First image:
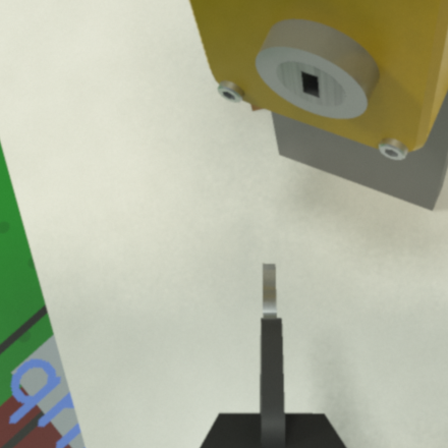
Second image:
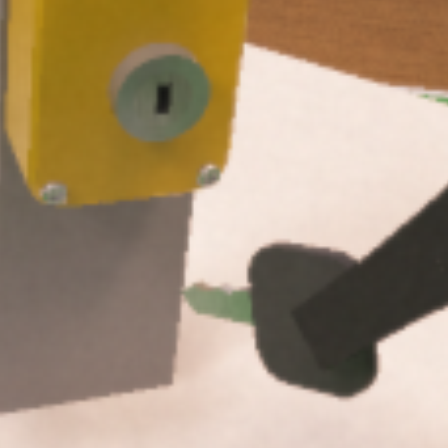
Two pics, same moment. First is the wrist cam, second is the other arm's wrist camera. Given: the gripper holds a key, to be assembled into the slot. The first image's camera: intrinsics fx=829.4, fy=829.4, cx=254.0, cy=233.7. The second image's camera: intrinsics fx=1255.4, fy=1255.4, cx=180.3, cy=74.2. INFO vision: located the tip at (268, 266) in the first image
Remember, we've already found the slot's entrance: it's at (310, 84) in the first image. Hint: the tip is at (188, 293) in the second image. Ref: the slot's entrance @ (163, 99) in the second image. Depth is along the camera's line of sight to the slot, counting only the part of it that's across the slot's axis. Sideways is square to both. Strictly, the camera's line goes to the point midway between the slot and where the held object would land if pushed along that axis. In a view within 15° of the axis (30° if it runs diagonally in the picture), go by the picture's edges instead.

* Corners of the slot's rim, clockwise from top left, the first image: (301, 70), (318, 76), (319, 97), (303, 92)
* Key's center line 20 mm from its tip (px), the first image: (270, 352)
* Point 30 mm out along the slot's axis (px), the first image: (236, 240)
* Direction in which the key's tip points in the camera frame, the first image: [0.00, -0.74, 0.67]
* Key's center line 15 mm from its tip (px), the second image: (242, 304)
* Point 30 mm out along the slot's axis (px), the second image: (214, 178)
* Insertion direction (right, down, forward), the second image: [-0.32, -0.47, 0.82]
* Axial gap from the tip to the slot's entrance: 24 mm
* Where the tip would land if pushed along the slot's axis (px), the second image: (151, 223)
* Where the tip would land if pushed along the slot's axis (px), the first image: (317, 161)
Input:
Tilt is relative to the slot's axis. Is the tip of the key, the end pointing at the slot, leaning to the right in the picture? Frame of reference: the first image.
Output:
No
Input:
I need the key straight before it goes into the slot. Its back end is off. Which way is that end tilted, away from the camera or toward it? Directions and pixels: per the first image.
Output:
Toward the camera.
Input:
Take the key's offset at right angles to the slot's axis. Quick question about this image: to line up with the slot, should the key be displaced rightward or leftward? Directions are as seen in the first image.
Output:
It should be displaced leftward.
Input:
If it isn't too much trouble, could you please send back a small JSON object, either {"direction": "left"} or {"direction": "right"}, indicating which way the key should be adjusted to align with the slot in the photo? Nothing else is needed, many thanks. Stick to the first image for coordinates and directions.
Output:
{"direction": "left"}
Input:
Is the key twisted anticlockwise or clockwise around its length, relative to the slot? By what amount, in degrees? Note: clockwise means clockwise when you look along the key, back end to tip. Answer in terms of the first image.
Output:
1 degree clockwise
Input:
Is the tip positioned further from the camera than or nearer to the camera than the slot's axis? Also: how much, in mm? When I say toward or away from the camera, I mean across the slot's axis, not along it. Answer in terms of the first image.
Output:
30 mm further
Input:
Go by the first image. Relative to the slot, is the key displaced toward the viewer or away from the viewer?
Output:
Away from the viewer
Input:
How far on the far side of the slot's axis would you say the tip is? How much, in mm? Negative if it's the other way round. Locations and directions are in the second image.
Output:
27
